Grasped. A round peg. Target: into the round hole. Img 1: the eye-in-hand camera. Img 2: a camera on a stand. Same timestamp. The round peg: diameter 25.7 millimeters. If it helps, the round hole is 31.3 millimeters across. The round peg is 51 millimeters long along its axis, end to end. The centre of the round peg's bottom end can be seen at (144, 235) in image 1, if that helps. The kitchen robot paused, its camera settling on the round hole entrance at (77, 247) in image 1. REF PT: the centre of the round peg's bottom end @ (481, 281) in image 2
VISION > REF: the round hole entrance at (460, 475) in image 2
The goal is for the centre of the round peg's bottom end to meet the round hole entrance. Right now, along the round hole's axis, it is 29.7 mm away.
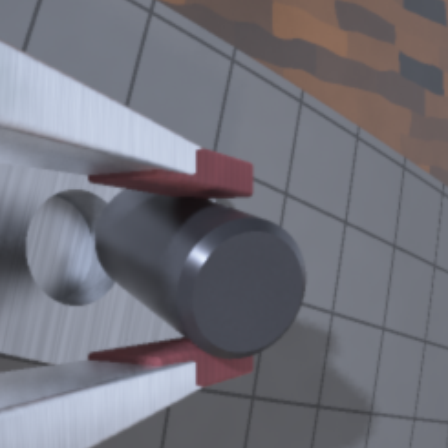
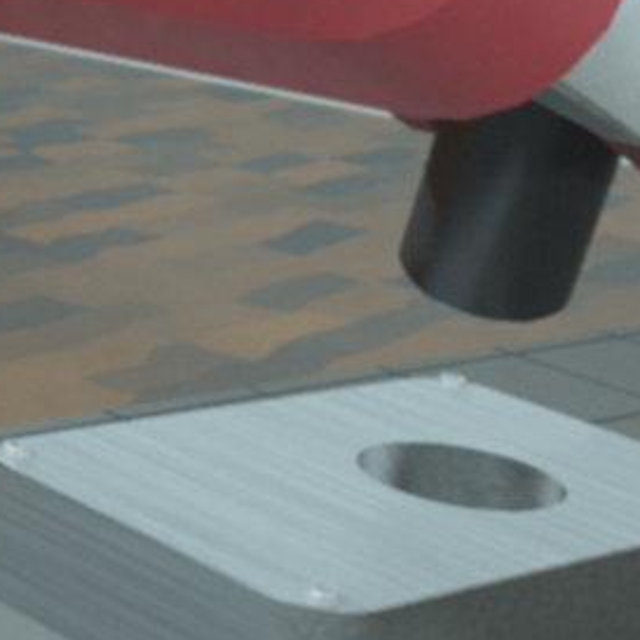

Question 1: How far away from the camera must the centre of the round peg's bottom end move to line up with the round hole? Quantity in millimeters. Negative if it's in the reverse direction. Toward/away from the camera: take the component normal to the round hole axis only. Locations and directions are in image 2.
-1.0

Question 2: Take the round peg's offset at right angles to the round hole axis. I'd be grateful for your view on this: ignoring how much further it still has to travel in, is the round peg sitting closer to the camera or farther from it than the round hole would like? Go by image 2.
farther

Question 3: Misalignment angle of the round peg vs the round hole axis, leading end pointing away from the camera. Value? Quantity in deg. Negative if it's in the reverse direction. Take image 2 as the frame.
+19

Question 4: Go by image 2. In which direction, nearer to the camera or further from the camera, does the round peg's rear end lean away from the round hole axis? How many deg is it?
19° nearer

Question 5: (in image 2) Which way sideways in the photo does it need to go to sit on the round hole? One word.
right

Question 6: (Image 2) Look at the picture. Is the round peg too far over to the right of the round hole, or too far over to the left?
left
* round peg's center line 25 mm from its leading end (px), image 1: (187, 259)
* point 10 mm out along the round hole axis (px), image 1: (97, 246)
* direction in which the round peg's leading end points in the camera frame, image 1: [-0.52, -0.23, 0.82]
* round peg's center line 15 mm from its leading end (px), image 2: (509, 196)
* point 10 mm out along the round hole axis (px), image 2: (472, 412)
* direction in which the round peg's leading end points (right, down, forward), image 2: [-0.12, 0.78, 0.61]
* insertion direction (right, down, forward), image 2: [-0.10, 0.95, 0.30]
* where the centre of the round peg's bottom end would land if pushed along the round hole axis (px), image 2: (447, 471)
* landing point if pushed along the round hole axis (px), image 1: (78, 239)

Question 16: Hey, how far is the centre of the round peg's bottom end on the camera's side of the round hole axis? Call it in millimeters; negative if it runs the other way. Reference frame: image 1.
-0.3
